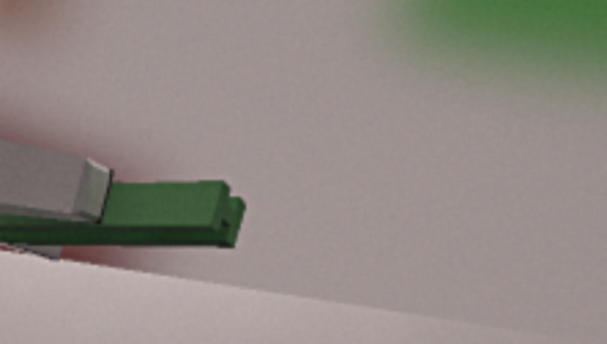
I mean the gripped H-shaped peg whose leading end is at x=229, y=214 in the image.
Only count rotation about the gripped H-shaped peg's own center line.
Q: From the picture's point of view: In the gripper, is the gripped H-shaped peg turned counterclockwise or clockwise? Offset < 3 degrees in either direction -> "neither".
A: Clockwise
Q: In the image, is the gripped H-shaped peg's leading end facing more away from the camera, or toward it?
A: Toward
